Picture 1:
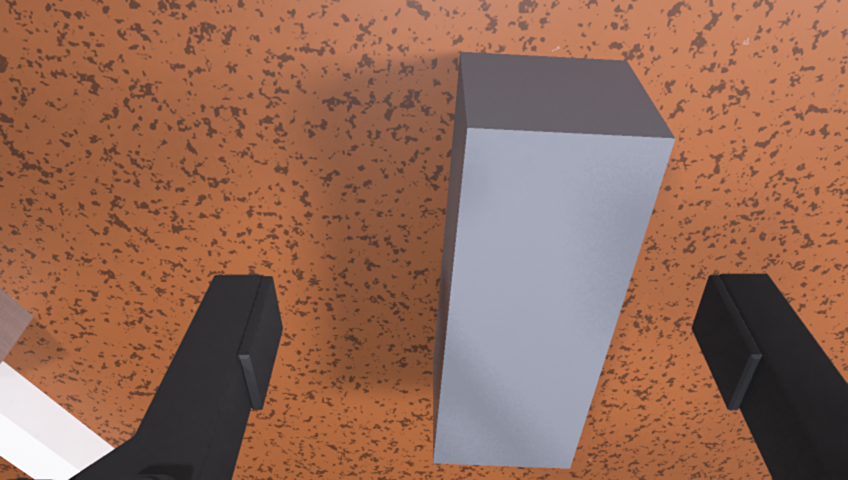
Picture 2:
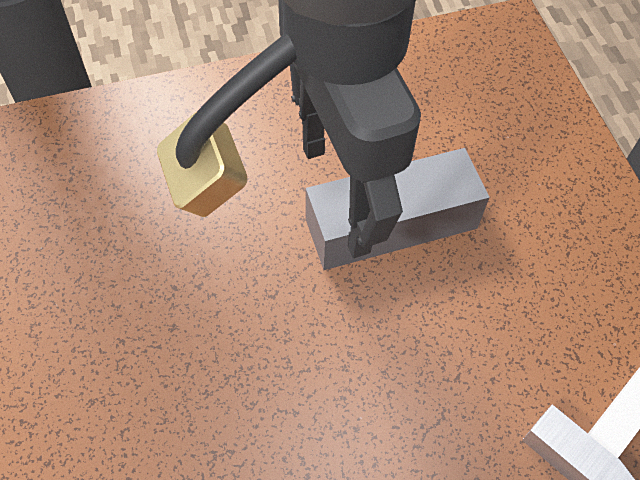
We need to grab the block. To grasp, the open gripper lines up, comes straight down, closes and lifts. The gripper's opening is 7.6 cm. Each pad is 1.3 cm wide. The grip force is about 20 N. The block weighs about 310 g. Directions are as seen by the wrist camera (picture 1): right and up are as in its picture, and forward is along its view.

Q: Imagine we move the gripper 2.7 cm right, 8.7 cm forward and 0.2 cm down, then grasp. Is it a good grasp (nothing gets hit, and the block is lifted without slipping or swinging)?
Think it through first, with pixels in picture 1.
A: Open fingertips: (425, 281) and (667, 280)
Their height above the table: 3.4 cm
Way in: clear.
The fingers overlap it by 1.5 cm from their tips.
Width at the pads: 5.0 cm
Once gripped, the pads press on it head-on.
Weight: about 310 g
Center of mass: (520, 281), 0.9 cm horizontally from the middle of where it's gripped
The pads can hold that.
Answer: Yes.
